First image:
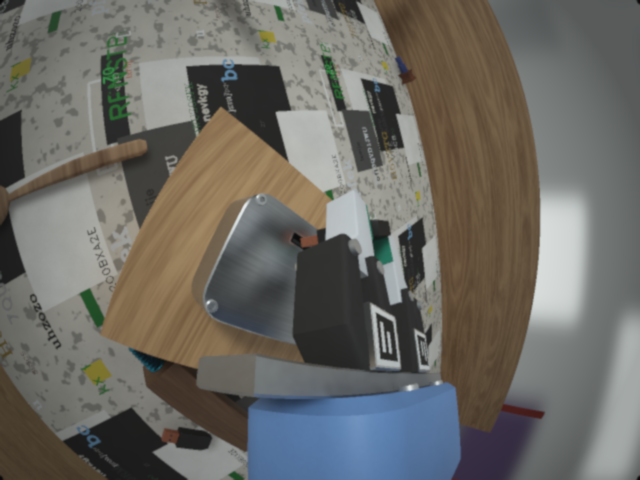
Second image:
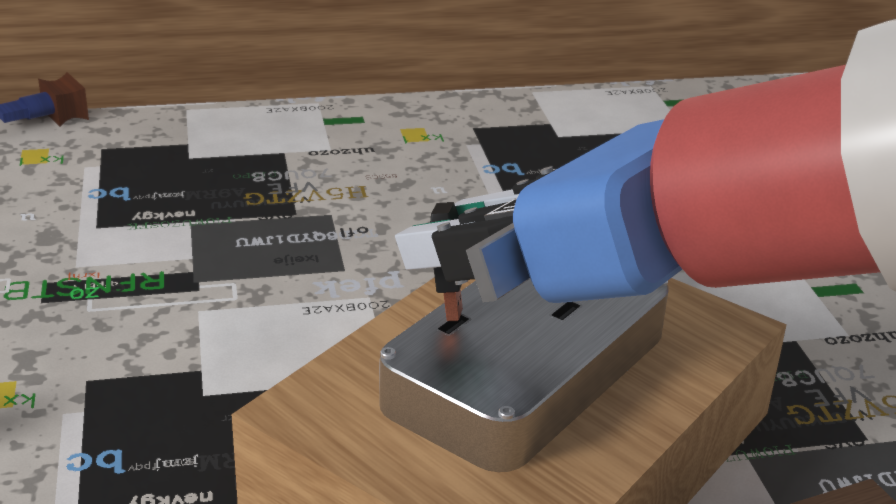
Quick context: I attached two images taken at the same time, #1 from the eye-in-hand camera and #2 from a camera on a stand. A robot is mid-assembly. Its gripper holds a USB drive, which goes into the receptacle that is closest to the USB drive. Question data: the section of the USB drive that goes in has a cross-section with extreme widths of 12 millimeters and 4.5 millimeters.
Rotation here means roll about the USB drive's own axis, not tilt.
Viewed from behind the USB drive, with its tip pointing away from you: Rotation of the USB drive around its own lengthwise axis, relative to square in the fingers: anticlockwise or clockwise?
Anticlockwise
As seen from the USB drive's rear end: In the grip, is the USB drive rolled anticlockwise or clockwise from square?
Anticlockwise
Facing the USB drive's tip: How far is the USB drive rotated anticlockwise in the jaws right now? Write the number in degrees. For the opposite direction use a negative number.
-30
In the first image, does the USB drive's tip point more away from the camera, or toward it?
Away
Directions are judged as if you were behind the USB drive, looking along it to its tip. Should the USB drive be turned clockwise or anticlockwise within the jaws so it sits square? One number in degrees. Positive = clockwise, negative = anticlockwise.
30
